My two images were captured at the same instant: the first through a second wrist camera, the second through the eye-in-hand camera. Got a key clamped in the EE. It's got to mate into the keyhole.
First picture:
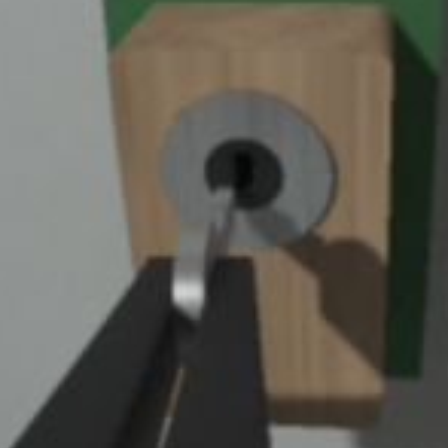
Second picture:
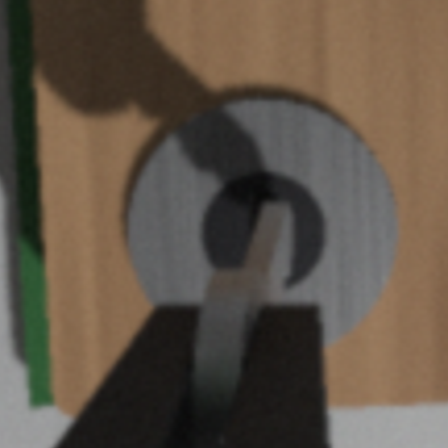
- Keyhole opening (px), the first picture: (243, 175)
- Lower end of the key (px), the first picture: (227, 197)
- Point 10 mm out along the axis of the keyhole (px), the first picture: (234, 203)
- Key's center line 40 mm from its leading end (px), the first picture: (194, 314)
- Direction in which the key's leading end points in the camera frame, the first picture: [0.00, -0.28, 0.96]
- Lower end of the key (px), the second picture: (280, 228)
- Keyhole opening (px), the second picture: (264, 233)
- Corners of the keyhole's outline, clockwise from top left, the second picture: (248, 195), (277, 194), (279, 270), (250, 271)
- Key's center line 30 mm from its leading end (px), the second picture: (243, 361)
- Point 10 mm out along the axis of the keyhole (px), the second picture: (259, 257)
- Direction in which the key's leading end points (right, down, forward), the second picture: [0.00, -0.28, 0.96]
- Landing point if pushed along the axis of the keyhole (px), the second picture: (282, 217)
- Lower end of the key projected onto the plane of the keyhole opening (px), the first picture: (232, 183)
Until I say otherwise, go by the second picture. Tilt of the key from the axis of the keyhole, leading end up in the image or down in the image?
Up
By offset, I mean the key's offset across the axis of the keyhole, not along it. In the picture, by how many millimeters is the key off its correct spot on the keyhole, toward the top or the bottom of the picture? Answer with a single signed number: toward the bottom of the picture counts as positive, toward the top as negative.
-1.8 mm
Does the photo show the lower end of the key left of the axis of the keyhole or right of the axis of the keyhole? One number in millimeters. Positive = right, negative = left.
+2.1
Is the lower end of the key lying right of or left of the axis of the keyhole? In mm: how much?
Right, 2.1 mm
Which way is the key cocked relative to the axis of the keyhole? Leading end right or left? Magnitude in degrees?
Right, 4 degrees
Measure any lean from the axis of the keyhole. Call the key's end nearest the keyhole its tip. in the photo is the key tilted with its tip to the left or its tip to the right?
right
